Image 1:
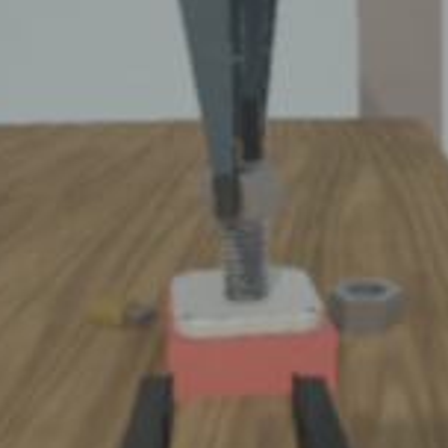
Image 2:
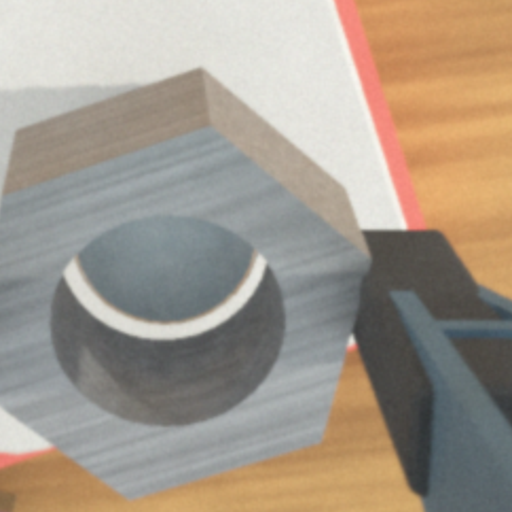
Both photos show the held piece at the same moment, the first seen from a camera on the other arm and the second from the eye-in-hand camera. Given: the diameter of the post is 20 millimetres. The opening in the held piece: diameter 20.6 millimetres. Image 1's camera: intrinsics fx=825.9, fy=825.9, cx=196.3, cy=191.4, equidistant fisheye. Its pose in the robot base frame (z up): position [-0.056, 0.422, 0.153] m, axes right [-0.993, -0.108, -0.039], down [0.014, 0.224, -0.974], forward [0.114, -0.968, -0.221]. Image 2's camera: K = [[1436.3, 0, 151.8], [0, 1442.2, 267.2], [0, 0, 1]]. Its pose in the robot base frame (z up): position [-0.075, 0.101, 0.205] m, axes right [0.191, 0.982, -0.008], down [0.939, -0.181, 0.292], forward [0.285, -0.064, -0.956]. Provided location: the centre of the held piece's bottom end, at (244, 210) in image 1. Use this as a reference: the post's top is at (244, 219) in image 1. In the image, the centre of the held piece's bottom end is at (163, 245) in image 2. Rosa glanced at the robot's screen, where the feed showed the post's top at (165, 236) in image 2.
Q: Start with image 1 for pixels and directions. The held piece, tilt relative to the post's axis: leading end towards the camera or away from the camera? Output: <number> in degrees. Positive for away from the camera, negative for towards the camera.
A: -1
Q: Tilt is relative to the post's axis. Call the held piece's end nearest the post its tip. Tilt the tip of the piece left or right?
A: Left
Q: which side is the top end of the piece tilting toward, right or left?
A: left
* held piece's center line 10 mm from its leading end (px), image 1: (240, 187)
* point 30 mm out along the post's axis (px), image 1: (242, 147)
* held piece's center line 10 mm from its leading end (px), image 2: (166, 289)
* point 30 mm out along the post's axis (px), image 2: (165, 337)
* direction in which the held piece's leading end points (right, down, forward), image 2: [-0.01, -0.42, 0.91]
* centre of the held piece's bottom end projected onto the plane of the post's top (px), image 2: (163, 235)
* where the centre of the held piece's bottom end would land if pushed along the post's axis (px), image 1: (244, 219)
